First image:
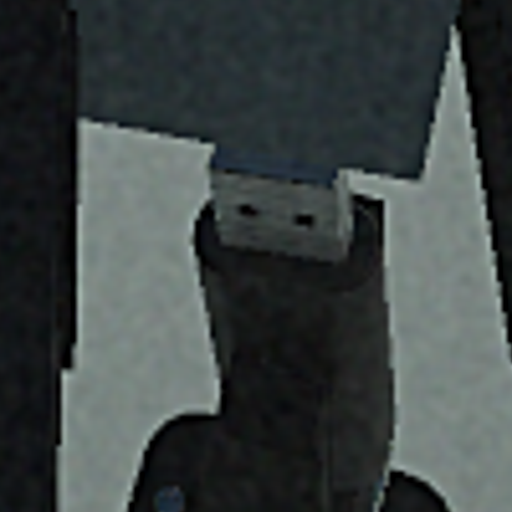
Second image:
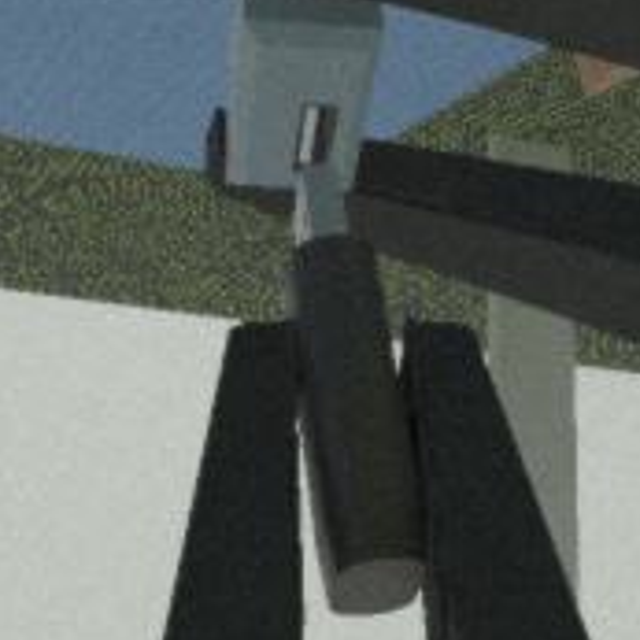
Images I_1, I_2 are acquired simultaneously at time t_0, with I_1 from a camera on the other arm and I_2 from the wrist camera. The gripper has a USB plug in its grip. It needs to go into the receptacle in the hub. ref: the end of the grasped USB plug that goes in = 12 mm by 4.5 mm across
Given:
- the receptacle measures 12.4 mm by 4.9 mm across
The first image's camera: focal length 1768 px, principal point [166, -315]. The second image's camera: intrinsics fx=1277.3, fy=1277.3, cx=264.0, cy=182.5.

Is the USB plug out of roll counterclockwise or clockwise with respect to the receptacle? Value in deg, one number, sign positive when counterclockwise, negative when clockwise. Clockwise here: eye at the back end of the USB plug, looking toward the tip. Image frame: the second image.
3
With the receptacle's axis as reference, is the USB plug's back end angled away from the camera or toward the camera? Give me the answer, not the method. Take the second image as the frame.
away
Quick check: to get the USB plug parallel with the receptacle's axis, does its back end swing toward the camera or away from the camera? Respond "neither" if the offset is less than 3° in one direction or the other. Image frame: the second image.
toward
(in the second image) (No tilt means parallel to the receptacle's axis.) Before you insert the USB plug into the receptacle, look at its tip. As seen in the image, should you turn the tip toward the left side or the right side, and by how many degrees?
The right side, 5 degrees
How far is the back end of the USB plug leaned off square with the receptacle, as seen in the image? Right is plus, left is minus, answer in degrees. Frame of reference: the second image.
5°
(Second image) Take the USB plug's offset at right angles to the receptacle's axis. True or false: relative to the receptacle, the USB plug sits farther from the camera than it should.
False
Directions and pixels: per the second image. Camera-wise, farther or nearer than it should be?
Nearer
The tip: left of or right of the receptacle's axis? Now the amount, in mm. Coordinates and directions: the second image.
left, 0.4 mm
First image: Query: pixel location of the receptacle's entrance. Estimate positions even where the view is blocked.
[296, 101]
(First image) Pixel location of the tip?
[276, 157]
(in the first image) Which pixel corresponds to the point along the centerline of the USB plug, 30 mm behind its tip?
[300, 338]
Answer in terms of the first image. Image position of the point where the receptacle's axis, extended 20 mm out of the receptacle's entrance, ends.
[285, 211]
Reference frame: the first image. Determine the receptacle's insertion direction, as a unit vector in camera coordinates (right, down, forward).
[0.00, -0.69, -0.73]
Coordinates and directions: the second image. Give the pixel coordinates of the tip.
[314, 193]
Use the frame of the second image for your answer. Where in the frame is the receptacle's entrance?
[315, 140]
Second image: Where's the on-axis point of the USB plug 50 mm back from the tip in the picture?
[377, 587]
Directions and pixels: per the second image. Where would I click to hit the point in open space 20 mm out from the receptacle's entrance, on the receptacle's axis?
[321, 251]
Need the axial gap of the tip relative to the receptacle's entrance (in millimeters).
11.4 mm
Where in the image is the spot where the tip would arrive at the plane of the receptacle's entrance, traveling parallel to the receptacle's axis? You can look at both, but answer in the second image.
[311, 132]
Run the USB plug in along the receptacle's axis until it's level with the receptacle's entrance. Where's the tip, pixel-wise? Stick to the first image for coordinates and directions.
[282, 91]
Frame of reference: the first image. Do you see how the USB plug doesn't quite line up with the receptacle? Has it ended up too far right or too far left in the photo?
It's ended up too far left.
